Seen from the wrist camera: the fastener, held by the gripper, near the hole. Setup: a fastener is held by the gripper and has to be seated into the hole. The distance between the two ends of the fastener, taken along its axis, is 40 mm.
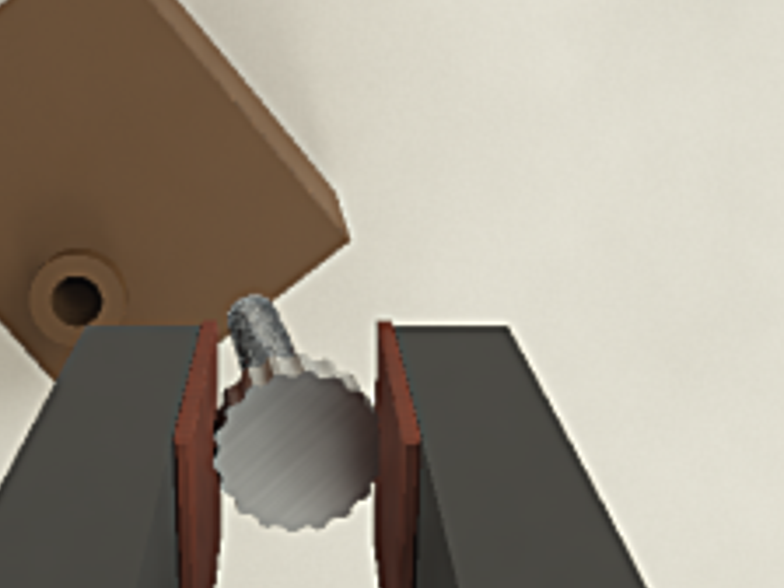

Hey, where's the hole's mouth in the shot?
(76, 301)
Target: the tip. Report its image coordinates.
(253, 319)
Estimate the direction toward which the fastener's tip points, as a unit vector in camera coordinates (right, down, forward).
[-0.13, -0.38, 0.92]
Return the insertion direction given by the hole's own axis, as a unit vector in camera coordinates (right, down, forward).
[-0.03, -0.37, 0.93]
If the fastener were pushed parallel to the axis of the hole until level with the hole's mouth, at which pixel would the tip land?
(254, 248)
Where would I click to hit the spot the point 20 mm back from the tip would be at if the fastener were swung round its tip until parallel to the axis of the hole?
(253, 375)
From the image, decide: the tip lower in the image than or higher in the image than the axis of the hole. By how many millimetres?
7.1 mm higher
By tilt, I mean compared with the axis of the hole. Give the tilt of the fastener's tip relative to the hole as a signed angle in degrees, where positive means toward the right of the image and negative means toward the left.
-6°
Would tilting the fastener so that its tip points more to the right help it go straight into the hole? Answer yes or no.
yes
